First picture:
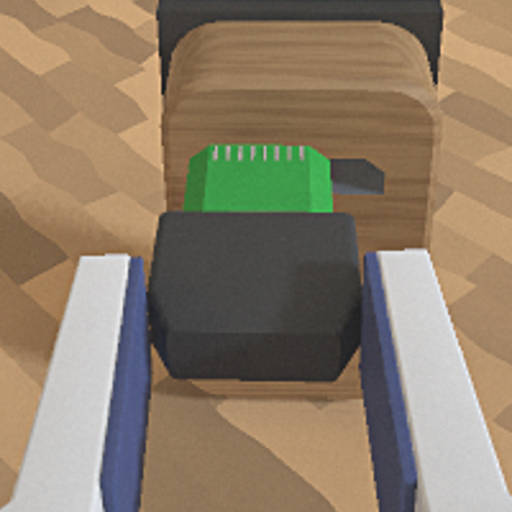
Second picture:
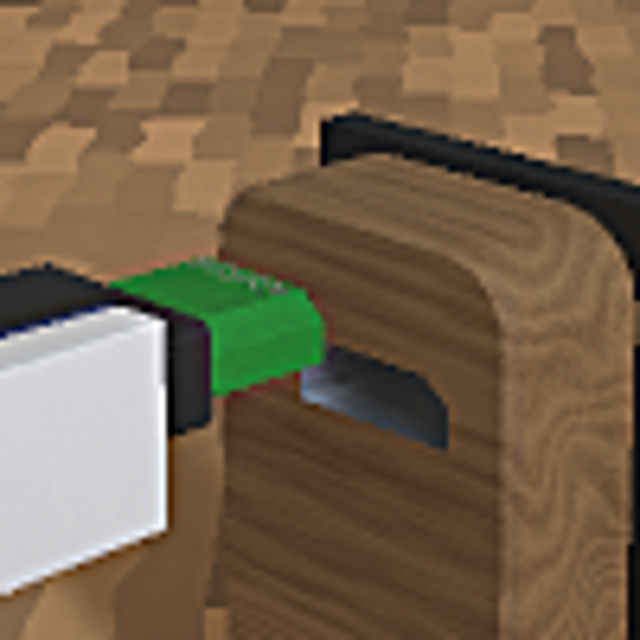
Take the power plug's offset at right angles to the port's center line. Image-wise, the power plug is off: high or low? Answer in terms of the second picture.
High

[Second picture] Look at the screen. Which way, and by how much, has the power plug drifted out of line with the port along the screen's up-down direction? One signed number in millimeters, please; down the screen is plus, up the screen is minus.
-12.8 mm

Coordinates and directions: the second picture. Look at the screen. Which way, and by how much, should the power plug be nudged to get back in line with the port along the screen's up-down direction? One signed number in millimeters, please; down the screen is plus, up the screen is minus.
+12.8 mm

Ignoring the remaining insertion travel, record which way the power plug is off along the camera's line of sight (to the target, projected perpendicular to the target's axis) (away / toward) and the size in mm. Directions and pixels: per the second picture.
Away, 4.6 mm

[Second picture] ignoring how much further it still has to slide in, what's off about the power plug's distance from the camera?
it's too far
